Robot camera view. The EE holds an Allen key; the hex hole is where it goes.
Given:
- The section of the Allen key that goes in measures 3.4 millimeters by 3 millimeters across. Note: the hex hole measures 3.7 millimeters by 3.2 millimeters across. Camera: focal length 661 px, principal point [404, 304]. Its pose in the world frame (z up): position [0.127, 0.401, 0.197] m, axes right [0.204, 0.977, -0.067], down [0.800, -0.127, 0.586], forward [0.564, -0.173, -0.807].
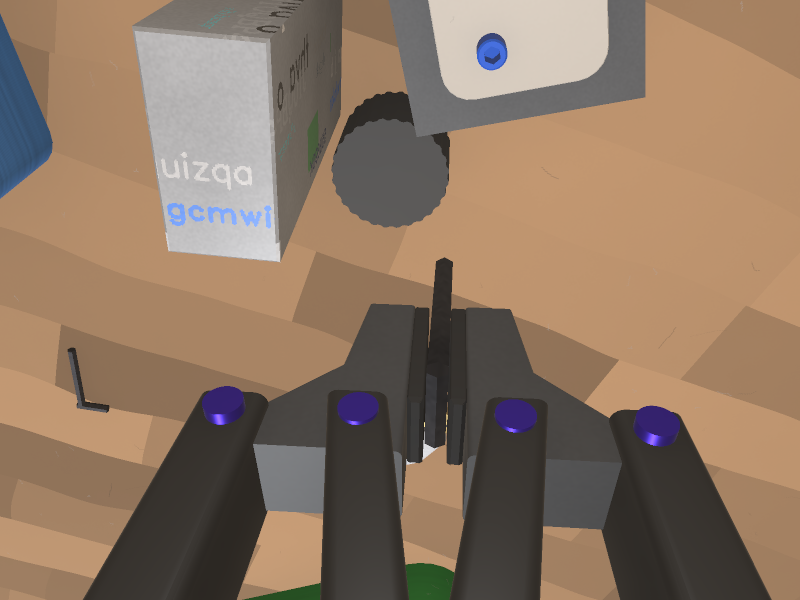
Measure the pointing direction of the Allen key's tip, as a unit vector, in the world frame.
[0.06, 0.00, -1.00]
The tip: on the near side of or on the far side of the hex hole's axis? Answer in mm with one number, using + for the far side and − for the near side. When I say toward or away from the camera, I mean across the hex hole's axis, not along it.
23.8
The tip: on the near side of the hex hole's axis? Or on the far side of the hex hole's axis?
far side
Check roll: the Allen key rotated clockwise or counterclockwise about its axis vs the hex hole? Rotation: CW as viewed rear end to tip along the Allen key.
clockwise
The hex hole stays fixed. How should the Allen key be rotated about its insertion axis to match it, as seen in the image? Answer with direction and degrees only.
counterclockwise 12 degrees
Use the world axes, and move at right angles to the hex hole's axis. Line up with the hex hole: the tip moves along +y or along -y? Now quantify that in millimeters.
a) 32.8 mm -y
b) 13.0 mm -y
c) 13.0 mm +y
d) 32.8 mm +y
c
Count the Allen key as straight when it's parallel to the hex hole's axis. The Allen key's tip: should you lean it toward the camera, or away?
toward
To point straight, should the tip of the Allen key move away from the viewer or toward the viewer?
toward
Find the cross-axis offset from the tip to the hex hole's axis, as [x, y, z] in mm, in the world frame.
[-22.4, 13.0, 0.0]
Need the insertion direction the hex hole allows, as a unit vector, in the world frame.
[0.00, 0.00, -1.00]
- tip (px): [444, 265]
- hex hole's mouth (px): [492, 55]
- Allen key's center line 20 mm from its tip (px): [440, 330]
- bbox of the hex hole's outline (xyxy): [484, 46, 500, 64]
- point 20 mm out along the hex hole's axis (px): [496, 87]
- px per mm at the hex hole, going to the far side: 5.1
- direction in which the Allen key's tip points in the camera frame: [0.08, -0.54, 0.84]
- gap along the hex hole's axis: 41.1 mm
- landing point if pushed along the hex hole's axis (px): [447, 167]
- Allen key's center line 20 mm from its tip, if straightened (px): [441, 336]
